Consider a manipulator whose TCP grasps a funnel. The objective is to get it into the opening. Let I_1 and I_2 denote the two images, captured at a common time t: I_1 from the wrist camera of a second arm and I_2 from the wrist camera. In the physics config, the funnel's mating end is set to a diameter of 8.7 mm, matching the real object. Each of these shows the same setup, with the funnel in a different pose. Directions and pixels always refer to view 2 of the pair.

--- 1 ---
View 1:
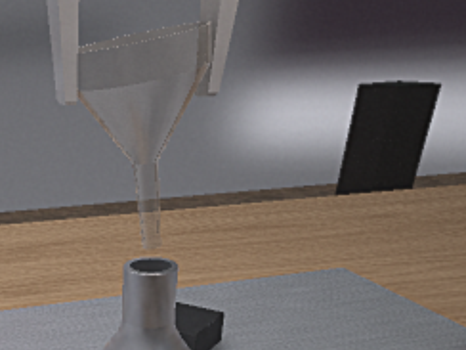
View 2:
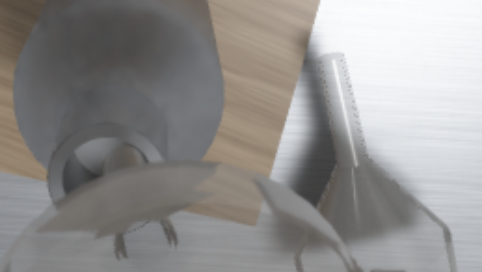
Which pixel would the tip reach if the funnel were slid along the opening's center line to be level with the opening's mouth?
x=125, y=144
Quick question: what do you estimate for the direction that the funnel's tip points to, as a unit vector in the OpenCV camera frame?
[-0.14, -0.30, 0.94]
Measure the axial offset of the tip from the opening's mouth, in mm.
9.8 mm

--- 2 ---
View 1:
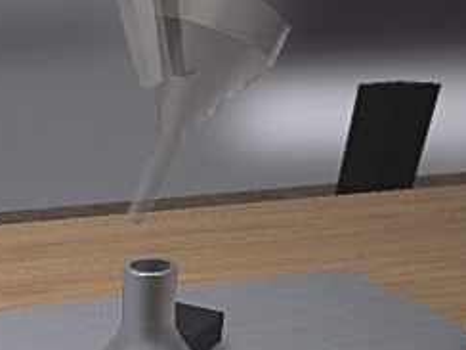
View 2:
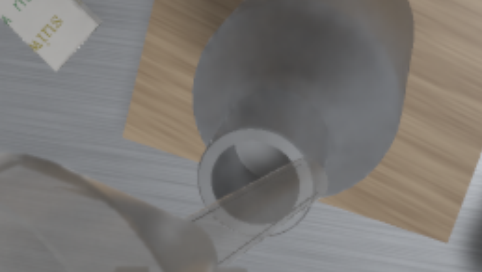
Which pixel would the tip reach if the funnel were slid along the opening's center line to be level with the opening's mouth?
x=324, y=134
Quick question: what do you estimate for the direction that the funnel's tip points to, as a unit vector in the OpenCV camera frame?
[0.61, -0.27, 0.75]
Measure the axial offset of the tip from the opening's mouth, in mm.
20.5 mm

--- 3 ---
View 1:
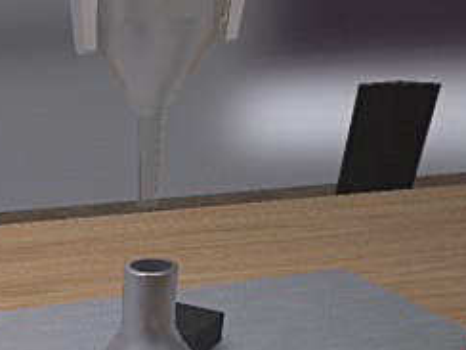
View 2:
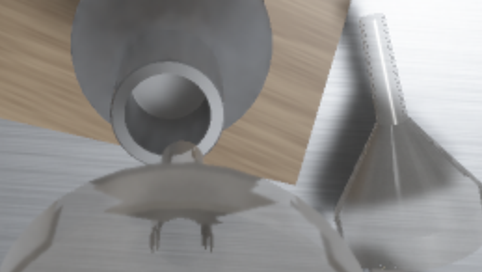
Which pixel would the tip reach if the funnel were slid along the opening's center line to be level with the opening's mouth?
x=182, y=115
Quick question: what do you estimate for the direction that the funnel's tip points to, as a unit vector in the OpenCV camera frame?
[0.01, -0.32, 0.95]
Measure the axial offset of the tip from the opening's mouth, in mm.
22.9 mm
